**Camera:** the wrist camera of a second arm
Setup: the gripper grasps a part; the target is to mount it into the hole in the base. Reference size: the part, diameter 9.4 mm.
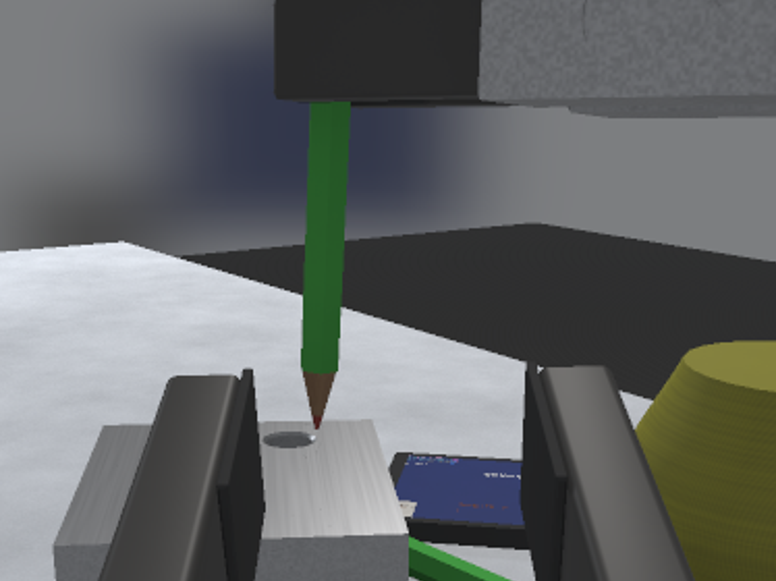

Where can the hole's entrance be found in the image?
(289, 439)

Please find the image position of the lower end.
(316, 429)

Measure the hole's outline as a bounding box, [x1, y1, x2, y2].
[265, 432, 312, 447]

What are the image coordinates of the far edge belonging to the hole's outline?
(289, 432)

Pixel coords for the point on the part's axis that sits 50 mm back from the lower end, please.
(325, 209)

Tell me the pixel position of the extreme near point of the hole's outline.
(289, 447)

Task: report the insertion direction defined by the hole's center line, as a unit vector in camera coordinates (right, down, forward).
[-0.02, 0.95, 0.31]

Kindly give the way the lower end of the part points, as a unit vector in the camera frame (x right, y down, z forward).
[-0.06, 0.95, 0.31]

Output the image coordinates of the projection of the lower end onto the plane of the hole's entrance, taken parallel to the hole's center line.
(316, 439)

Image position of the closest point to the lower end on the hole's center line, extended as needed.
(289, 429)

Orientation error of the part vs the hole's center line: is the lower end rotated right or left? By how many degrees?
left, 3°

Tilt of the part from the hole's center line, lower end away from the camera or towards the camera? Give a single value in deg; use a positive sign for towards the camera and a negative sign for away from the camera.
0
